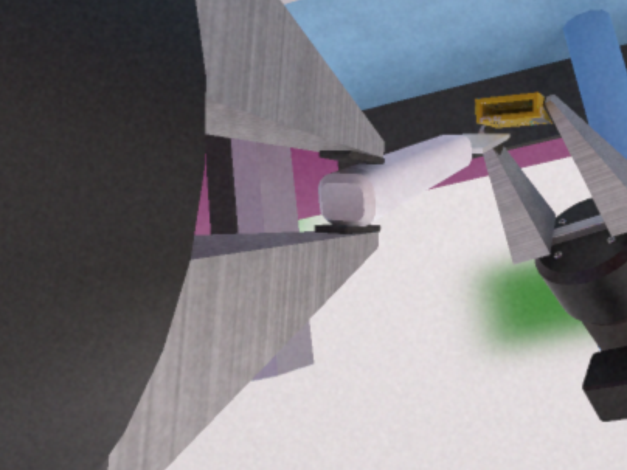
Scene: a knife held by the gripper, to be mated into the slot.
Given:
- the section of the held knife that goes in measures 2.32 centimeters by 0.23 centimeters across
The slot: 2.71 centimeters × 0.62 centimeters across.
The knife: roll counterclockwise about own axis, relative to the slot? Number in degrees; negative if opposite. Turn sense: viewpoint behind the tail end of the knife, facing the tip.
-5
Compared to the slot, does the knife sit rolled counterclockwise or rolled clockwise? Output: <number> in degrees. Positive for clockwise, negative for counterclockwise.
5
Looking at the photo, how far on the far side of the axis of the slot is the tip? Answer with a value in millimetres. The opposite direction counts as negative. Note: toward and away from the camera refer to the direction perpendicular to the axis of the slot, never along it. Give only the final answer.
3.1
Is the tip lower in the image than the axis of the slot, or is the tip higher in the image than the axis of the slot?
Lower
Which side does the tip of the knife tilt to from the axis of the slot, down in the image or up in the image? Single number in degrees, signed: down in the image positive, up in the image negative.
-9
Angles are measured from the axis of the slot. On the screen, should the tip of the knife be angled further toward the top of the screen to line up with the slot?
No
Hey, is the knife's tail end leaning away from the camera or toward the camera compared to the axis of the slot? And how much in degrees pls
5 degrees toward
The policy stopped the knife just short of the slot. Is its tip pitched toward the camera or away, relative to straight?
Its tip is pitched away from the camera.
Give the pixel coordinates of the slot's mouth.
(506, 107)
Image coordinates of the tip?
(488, 135)
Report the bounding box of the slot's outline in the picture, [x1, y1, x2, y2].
[480, 99, 533, 116]
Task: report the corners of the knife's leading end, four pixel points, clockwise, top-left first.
(466, 134), (510, 134), (510, 136), (466, 136)
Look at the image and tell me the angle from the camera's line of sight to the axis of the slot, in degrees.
15
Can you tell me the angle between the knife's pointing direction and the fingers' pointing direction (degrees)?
15
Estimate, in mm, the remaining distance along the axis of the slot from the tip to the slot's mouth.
Can't tell exactly from this far: about 1 to 29 mm. A closer look would help.
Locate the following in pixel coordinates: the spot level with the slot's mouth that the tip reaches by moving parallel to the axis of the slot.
(491, 135)
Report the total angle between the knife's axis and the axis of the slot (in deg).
10
